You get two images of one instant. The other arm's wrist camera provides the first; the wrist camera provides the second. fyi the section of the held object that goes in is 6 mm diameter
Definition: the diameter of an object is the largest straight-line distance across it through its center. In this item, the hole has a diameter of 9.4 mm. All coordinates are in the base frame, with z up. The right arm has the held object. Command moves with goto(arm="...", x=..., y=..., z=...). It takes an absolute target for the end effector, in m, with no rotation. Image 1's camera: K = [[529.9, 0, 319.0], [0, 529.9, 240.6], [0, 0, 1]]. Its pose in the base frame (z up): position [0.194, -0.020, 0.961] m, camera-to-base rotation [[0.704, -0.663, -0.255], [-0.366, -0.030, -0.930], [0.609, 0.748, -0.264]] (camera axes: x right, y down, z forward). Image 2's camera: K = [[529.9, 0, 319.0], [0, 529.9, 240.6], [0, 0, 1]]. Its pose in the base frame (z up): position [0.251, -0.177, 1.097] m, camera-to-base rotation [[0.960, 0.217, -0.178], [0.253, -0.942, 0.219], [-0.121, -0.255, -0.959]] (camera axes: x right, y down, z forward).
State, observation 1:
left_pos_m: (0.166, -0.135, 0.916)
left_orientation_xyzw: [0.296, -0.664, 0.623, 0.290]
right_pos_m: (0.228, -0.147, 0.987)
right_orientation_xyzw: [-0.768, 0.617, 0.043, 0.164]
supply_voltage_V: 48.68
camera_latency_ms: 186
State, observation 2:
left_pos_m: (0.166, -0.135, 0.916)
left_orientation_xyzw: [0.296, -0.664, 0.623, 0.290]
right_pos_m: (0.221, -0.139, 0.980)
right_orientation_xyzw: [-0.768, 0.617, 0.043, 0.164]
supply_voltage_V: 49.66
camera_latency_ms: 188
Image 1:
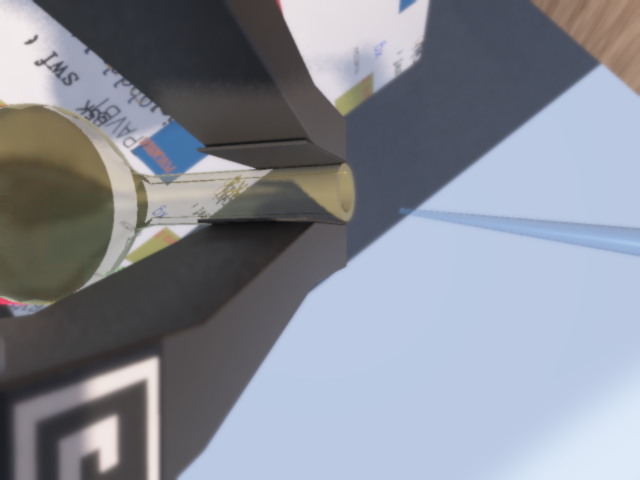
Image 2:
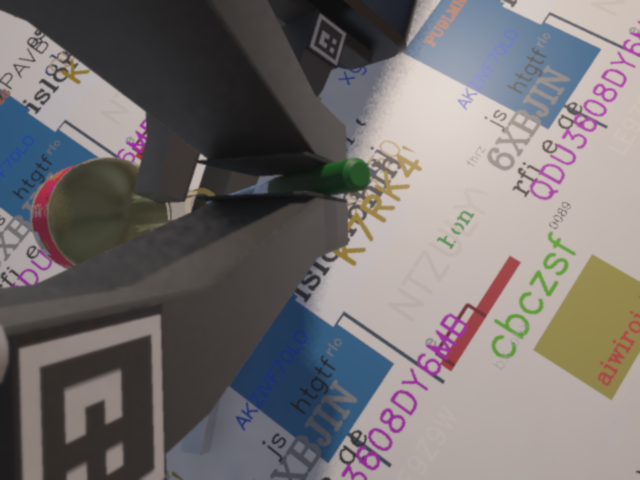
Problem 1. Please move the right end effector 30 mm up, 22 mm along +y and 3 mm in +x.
goto(arm="right", x=0.224, y=-0.117, z=1.010)
